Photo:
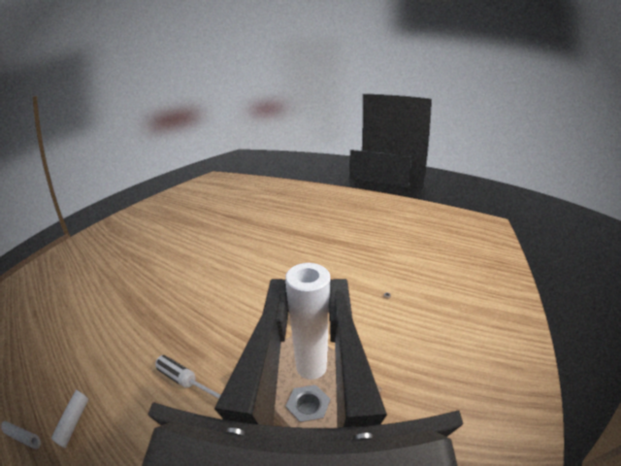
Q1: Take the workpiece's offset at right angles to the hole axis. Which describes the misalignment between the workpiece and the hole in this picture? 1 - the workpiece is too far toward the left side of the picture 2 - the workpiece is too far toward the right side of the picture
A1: 2
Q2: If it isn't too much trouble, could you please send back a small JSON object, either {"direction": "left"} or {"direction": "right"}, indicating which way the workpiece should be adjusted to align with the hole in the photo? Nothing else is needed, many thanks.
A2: {"direction": "left"}
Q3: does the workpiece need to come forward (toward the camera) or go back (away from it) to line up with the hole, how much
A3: back, 1.7 mm
